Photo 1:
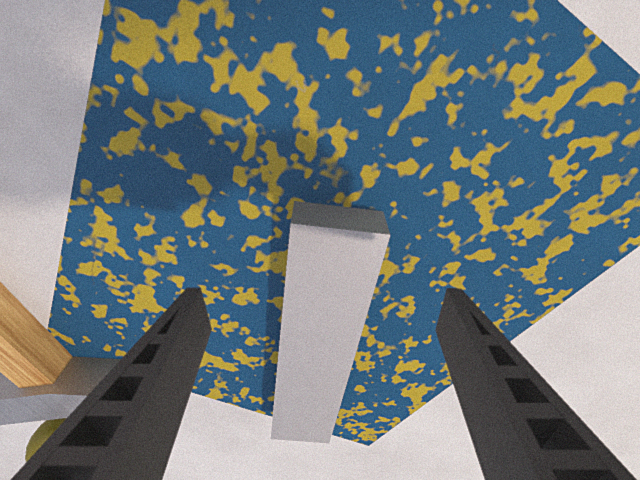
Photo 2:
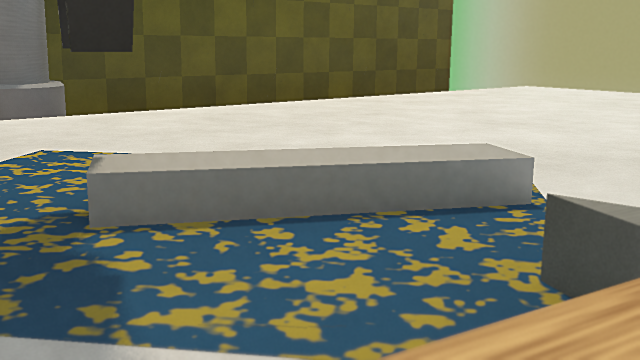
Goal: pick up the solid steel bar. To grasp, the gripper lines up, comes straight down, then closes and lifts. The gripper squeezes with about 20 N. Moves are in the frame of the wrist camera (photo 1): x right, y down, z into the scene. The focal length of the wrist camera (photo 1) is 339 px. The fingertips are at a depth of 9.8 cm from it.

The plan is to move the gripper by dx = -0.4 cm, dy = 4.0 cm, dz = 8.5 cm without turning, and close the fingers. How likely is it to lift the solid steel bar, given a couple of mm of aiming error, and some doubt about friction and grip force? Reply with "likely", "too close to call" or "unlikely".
likely
